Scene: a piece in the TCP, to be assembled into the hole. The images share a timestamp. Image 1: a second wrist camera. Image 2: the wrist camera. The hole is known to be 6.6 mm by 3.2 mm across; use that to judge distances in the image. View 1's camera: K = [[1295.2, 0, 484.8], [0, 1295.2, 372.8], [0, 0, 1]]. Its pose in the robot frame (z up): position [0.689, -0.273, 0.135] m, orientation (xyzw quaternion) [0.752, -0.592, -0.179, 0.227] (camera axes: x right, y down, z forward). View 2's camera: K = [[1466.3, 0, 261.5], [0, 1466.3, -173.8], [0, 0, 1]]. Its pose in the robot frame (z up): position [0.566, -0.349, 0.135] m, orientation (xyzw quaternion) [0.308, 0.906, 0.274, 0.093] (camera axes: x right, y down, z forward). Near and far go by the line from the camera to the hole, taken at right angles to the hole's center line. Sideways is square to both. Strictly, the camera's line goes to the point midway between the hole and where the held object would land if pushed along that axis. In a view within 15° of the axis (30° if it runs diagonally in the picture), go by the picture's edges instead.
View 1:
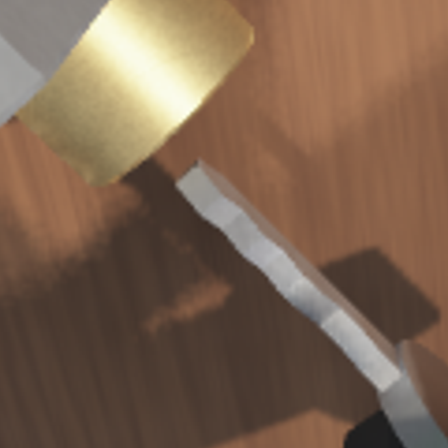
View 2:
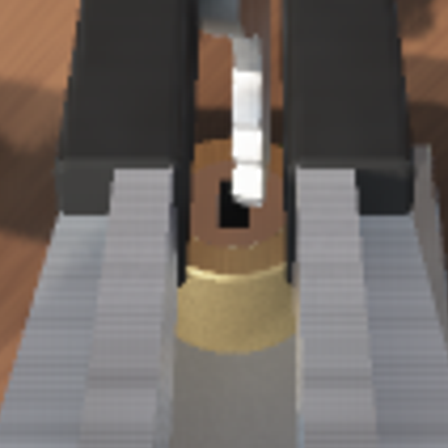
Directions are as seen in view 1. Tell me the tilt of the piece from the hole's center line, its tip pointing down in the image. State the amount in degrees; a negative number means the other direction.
0

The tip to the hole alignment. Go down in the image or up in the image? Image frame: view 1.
up

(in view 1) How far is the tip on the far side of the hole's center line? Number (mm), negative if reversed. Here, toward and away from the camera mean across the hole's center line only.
-2

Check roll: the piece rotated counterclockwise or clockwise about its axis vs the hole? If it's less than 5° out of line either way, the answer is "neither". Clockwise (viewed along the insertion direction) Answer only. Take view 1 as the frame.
clockwise
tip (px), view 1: (187, 171)
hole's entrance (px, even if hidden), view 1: (174, 109)
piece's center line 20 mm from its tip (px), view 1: (342, 324)
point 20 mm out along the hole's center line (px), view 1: (330, 266)
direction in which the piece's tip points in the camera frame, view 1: [-0.63, -0.65, -0.43]
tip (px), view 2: (251, 198)
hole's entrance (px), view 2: (233, 203)
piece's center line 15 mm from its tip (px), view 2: (250, 90)
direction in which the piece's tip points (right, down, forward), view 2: [0.00, 0.83, 0.55]
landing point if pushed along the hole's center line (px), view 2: (251, 226)
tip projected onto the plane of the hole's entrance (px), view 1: (151, 136)

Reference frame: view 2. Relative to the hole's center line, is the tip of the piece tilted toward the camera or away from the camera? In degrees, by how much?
0°
